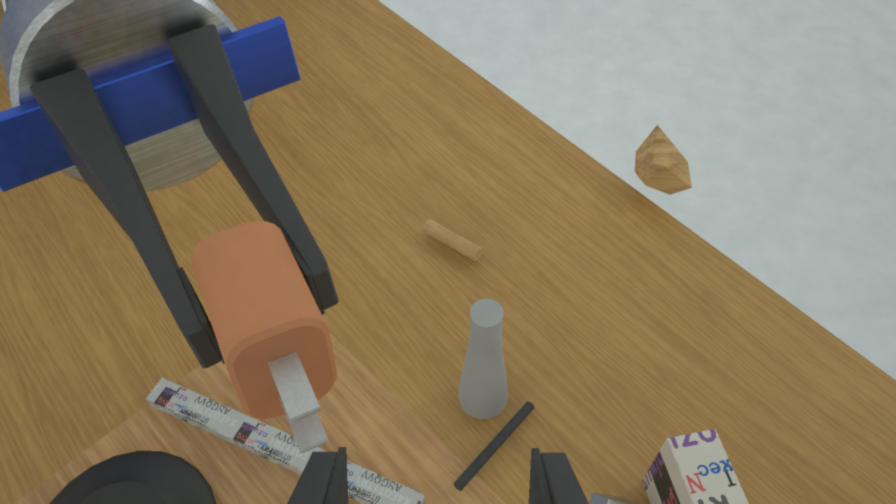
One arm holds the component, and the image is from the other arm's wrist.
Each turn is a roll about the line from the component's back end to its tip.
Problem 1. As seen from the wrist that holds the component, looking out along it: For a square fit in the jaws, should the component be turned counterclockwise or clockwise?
Clockwise
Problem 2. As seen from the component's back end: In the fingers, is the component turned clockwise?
No
